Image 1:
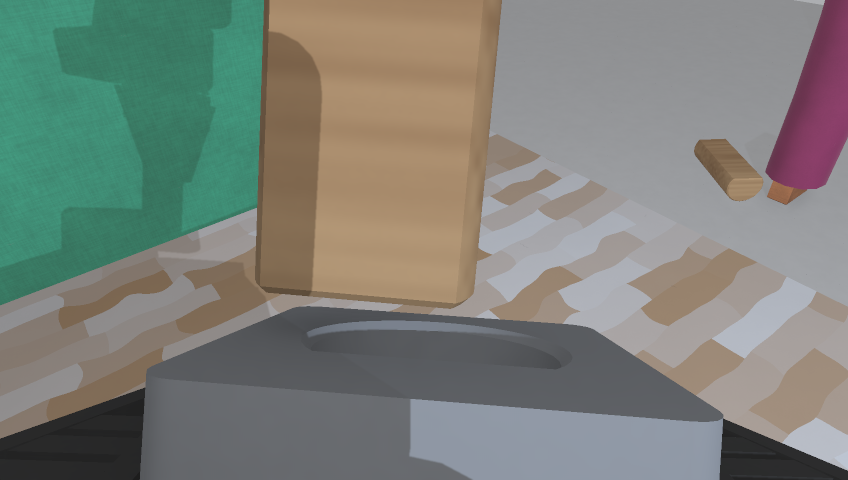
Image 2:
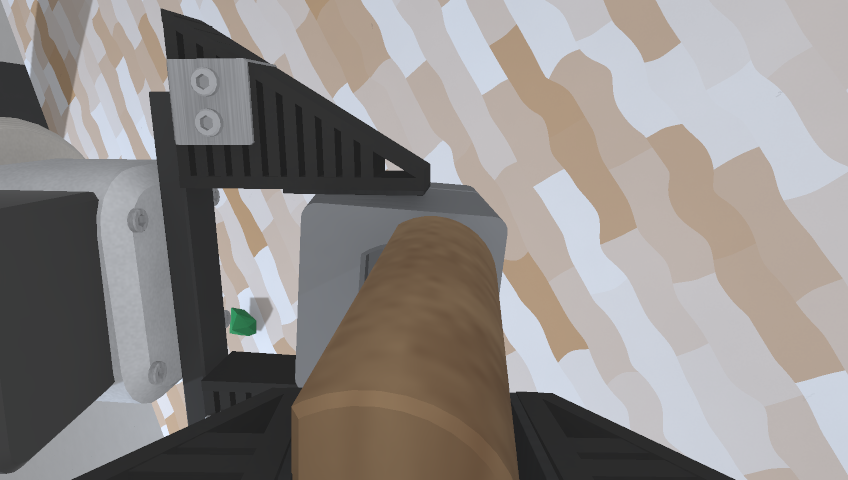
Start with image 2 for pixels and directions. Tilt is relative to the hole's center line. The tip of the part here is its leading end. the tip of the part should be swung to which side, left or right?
left

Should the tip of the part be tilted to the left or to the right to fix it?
The tip should be tilted to the left.

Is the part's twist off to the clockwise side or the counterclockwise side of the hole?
counterclockwise

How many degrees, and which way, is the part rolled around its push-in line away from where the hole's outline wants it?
2° counterclockwise.

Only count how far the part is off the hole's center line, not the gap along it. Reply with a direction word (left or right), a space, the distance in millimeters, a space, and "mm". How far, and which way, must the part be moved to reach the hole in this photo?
left 7.4 mm

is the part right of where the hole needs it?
yes

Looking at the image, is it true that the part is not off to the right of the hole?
No

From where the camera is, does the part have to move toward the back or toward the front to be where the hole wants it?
back

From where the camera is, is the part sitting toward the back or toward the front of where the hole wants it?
front
